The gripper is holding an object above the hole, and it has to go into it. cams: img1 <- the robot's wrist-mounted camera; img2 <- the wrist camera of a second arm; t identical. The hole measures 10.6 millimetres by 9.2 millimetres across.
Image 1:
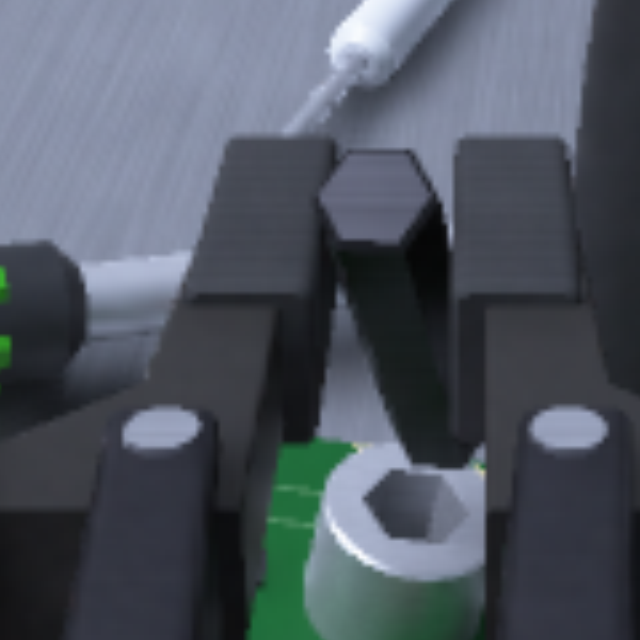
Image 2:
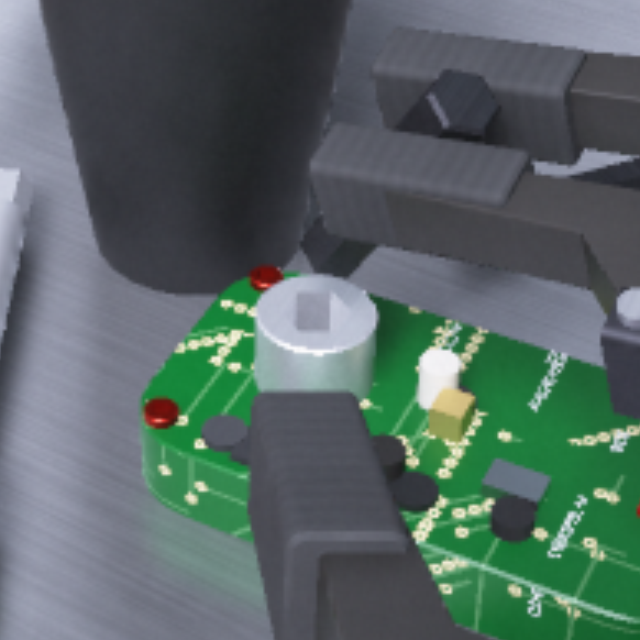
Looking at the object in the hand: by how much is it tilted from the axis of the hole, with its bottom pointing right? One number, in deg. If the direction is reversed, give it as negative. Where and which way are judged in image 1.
11
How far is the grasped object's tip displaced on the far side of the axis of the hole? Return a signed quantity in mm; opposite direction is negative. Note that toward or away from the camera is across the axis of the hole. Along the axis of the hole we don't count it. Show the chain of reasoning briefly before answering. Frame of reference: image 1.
Image 1: bottom at (441,425), hole at (415,505)
Image 2: bottom at (330,250), hole at (316,311)
Let g be the gap along the axis, d the offset away from image 1's camera, and s the offset to the right in image 1
s ≈ 0.5 mm
In image 1 it looks 7.6 mm out along the axis: 0.73 g + 0.69 d = 7.6
In image 2 it looks 1.7 mm across the axis (right is positive): -0.84 d + 0.55 s = 1.7
Solving: g = 12.0 mm, d = -1.7 mm
Answer: -1.7
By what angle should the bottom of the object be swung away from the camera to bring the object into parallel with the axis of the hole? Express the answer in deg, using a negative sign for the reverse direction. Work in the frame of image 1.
-31
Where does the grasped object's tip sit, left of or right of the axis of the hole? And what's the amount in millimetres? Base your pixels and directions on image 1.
right, 0.5 mm
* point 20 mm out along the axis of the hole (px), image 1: (456,347)
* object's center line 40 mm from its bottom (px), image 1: (388,244)
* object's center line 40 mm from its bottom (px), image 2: (438,130)
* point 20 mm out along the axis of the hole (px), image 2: (319,204)
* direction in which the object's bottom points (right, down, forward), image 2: [-0.21, 0.42, 0.88]
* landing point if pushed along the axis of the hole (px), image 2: (327,314)
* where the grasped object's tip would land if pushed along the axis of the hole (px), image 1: (417,519)
